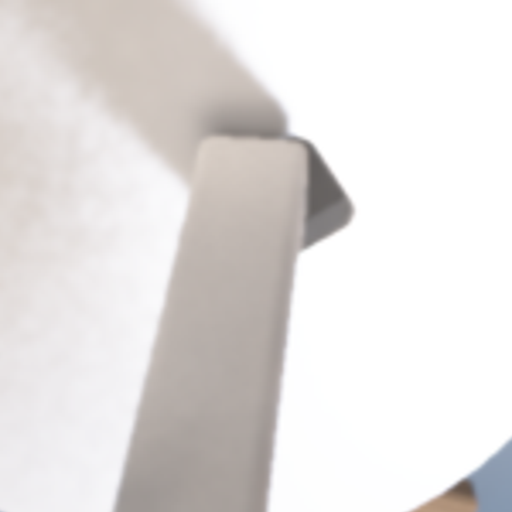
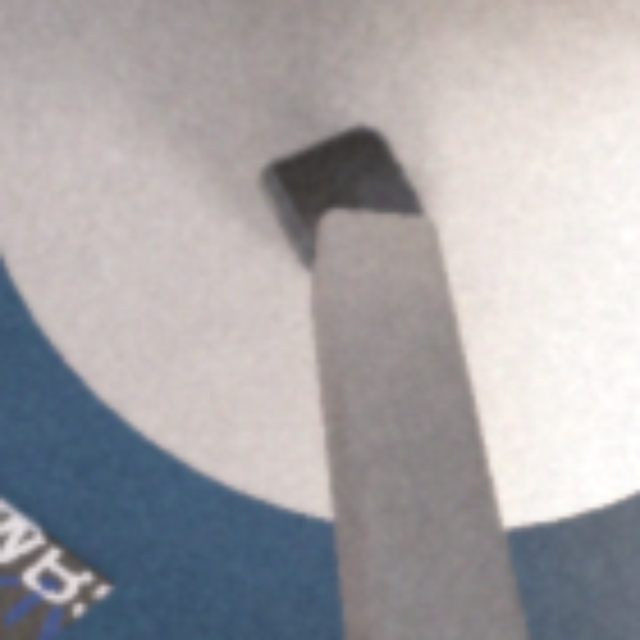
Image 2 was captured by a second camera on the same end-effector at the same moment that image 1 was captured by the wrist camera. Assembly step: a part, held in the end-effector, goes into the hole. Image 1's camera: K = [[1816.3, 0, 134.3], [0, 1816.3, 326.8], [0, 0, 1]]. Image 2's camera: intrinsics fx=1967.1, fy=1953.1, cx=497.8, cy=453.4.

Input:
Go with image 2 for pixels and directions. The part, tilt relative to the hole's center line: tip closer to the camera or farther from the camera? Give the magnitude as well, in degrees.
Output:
Closer, 1 degree
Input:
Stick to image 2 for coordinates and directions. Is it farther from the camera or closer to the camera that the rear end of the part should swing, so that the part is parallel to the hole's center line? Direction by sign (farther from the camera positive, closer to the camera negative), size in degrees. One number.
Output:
-1
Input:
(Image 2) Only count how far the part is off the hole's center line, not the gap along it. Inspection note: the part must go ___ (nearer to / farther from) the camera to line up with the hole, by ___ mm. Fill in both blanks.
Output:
Nearer to, 3.2 mm
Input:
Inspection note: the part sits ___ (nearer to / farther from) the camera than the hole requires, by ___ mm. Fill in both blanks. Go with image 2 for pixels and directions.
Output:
Farther from, 3.2 mm
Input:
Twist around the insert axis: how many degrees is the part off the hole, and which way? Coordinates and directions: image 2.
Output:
33°, clockwise
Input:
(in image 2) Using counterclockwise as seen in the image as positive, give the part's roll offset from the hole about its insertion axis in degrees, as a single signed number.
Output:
-33
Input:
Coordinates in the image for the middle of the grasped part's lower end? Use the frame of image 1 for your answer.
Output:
(252, 187)
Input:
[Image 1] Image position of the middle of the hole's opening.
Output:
(281, 202)
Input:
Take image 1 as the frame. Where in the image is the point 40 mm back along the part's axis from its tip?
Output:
(200, 475)
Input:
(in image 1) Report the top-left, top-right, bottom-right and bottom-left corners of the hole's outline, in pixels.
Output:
(202, 188), (302, 131), (359, 217), (262, 271)
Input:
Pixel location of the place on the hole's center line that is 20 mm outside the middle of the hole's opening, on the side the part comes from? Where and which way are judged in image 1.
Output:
(299, 332)
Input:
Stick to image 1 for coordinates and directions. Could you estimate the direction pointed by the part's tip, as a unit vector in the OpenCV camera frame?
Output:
[0.14, -0.52, 0.84]
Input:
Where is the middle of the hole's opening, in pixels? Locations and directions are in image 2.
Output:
(344, 203)
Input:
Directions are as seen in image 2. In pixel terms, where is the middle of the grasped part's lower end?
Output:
(373, 264)
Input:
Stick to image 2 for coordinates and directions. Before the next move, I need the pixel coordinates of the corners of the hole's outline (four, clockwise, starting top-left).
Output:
(257, 173), (373, 124), (429, 232), (316, 278)
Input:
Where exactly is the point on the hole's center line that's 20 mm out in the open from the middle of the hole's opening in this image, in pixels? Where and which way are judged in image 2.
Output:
(324, 332)
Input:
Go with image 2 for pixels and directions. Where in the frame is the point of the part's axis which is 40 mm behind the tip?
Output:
(427, 601)
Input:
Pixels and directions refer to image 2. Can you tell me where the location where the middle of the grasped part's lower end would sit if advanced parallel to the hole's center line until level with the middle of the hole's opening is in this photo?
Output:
(375, 245)
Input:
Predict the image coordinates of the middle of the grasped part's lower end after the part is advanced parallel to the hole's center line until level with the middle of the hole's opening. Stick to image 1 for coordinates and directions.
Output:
(250, 169)
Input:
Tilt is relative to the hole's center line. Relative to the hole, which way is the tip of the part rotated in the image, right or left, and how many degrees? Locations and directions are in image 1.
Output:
Right, 8 degrees
